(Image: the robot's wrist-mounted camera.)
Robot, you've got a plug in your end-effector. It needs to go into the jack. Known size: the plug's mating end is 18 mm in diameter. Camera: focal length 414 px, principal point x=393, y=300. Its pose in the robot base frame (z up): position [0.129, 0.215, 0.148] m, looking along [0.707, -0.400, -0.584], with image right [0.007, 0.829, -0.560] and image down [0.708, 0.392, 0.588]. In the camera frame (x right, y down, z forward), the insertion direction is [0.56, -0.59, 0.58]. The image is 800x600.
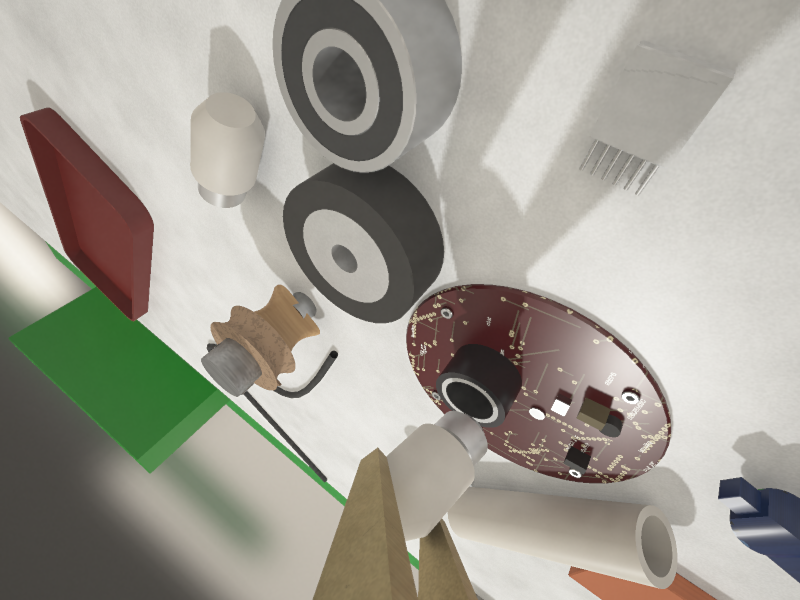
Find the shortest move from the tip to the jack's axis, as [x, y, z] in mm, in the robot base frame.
[-3.3, -4.5, 0.0]

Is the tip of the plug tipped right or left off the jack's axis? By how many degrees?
right, 11°

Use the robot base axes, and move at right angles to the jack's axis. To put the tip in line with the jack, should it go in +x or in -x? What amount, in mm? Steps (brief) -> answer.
Move right ≈ -5.0 mm, along [0.15, 0.99, 0.00]
Move away from the camera ≈ -2.6 mm, along [0.99, -0.15, 0.00]
x: -5.0 × 0.15 + -2.6 × 0.99 = -3.3 mm
=> -x, 3.3 mm

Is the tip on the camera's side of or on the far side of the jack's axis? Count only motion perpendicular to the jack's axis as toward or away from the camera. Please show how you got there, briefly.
Tip at x=469, y=429, jack at x=468, y=400
Gap along the axis ≈ 7.8 mm
Pushed straight in, it lands at x=479, y=412
Its miss has a component of 3.8 px away from the camera
Scale that way ≈ 1.48 px/mm
Offset = 3.8 / 1.48 = 2.6 mm
=> far side

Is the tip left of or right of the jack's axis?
right

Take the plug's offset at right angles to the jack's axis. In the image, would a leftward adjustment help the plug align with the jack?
Yes

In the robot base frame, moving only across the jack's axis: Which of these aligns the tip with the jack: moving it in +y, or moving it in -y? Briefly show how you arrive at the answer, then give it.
Move right ≈ -5.0 mm, along [0.15, 0.99, 0.00]
Move away from the camera ≈ -2.6 mm, along [0.99, -0.15, 0.00]
y: -5.0 × 0.99 + -2.6 × -0.15 = -4.6 mm
=> -y

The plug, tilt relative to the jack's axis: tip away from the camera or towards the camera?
away

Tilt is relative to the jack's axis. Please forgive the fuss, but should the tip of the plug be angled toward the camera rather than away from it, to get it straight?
Yes

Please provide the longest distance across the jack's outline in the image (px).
54 px

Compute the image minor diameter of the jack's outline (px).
27 px

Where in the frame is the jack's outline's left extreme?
x=446, y=386

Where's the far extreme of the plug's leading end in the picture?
x=463, y=437

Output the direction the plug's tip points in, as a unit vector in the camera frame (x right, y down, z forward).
[0.69, -0.40, 0.61]

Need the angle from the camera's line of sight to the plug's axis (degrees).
55°

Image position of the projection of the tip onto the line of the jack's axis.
x=458, y=417

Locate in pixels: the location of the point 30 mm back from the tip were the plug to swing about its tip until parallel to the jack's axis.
x=423, y=506
